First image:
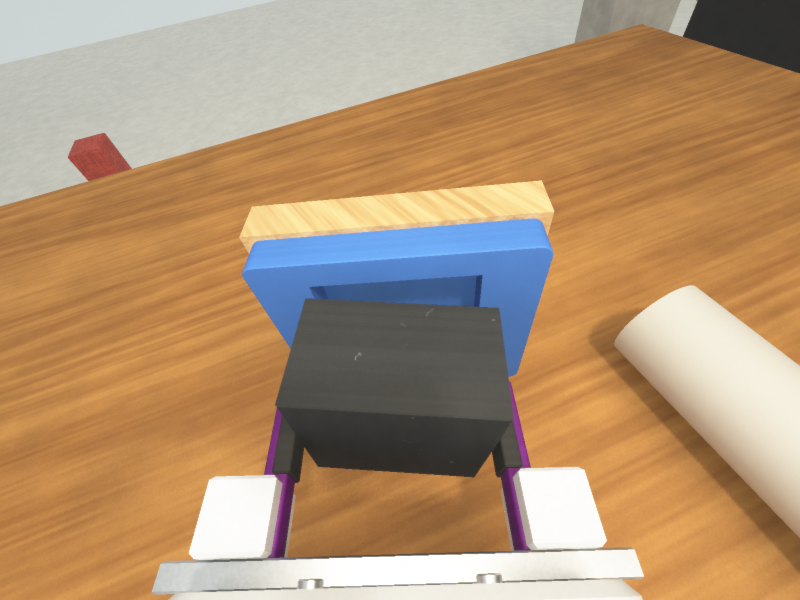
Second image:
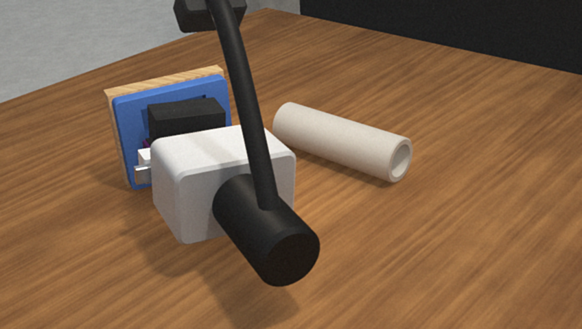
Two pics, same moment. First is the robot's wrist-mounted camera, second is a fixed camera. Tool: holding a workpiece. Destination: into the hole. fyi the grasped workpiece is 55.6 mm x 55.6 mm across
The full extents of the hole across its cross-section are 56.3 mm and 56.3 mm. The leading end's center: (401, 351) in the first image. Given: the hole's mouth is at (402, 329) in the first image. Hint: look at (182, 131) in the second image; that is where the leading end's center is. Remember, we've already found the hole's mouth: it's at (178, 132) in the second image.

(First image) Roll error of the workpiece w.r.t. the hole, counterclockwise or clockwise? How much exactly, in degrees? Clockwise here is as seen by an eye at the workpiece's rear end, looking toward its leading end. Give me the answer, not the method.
Clockwise, 6°
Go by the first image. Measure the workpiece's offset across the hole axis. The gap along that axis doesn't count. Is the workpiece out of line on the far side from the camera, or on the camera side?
On the camera side, 6 mm.
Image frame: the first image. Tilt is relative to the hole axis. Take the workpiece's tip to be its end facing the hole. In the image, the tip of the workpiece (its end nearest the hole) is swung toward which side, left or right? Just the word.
right
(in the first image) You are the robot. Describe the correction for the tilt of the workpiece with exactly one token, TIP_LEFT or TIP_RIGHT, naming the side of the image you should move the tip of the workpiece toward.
TIP_LEFT
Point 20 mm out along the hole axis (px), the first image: (402, 377)
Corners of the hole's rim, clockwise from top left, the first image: (309, 286), (482, 274), (473, 361), (347, 368)
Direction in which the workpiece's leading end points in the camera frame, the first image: [0.06, -0.78, 0.62]
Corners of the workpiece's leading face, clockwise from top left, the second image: (146, 104), (214, 96), (214, 156), (150, 165)
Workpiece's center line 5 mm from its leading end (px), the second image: (183, 133)
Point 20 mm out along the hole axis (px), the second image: (185, 141)
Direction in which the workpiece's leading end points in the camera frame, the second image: [-0.38, -0.44, 0.81]
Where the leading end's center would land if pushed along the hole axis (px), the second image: (177, 125)
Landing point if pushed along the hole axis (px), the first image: (401, 320)
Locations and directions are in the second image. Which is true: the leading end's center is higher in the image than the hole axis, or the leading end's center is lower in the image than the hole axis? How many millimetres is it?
Higher, 6 mm
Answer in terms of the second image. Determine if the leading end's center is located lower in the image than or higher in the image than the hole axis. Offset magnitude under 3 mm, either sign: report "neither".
Higher
